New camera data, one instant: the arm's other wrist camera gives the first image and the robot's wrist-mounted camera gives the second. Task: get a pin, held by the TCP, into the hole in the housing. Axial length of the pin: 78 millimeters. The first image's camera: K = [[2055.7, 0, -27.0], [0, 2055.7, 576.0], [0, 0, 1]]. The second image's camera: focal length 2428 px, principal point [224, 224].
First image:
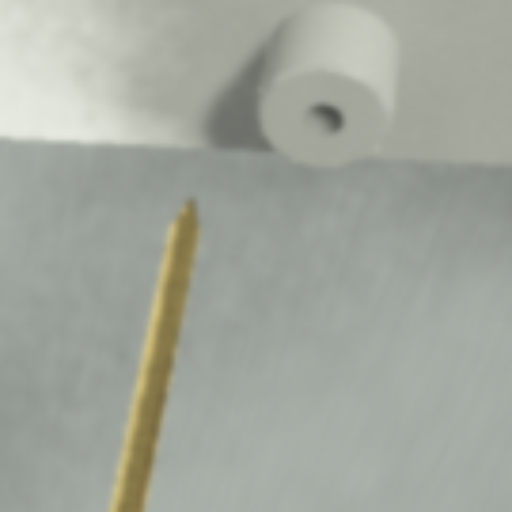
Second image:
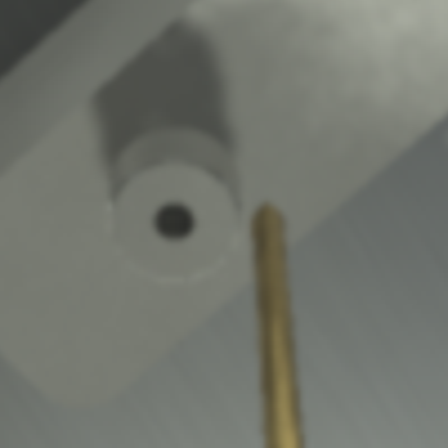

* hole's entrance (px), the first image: [323, 120]
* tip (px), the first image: [192, 199]
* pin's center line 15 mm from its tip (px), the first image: [163, 339]
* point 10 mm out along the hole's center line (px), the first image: [309, 206]
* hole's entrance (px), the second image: [174, 222]
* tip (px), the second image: [266, 203]
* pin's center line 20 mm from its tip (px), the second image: [273, 307]
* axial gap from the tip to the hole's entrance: 10.8 mm
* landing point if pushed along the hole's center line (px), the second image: [262, 155]
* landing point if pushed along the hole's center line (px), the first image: [211, 108]

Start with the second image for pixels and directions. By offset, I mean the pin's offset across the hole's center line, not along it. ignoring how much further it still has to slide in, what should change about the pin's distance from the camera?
make it farther

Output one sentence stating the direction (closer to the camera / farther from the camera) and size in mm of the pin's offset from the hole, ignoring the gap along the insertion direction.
The pin is 5.6 mm closer to the camera.
